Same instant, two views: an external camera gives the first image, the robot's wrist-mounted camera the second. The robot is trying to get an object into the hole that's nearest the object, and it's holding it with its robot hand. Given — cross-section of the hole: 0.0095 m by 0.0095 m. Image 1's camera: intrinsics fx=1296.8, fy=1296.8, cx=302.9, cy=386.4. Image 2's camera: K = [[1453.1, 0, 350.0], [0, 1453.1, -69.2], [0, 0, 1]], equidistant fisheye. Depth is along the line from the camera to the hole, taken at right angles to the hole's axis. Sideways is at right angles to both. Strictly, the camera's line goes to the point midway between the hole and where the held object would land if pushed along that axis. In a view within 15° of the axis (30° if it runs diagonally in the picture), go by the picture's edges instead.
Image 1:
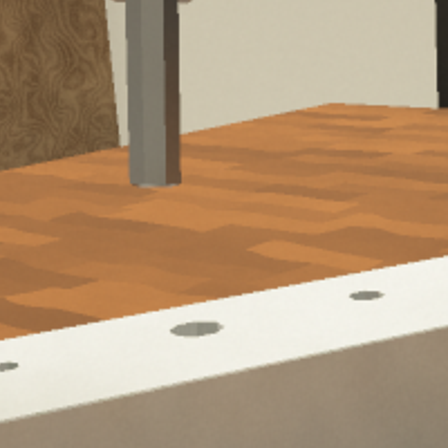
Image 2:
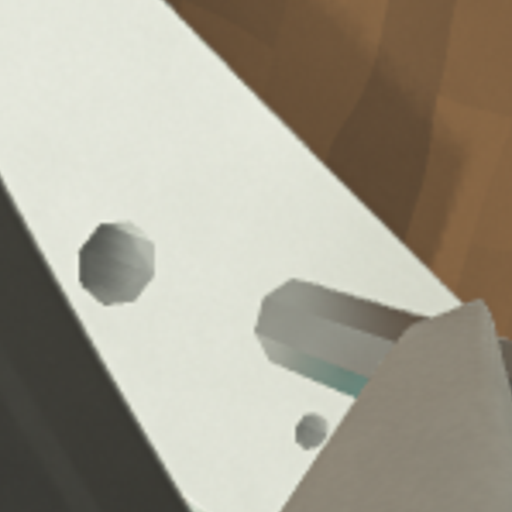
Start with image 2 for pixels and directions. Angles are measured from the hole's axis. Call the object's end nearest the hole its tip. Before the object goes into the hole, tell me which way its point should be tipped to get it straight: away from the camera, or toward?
Toward

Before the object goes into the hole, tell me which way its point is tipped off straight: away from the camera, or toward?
Away

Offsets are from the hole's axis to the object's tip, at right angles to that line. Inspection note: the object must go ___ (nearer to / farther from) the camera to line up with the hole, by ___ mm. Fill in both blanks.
Nearer to, 7 mm

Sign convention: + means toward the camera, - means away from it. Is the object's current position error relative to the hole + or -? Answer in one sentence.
The error is -.
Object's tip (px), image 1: (155, 184)
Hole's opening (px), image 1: (196, 328)
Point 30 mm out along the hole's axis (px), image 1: (181, 164)
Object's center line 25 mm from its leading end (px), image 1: (152, 33)
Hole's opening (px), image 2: (117, 263)
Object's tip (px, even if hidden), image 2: (294, 322)
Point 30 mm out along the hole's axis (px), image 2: (250, 312)
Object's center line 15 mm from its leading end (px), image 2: (367, 349)
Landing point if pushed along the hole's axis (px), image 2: (167, 277)
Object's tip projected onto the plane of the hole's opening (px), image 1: (170, 338)

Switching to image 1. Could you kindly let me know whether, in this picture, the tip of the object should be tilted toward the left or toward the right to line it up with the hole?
The tip should be tilted toward the right.

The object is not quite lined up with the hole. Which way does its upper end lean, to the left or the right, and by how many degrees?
To the right, 5°
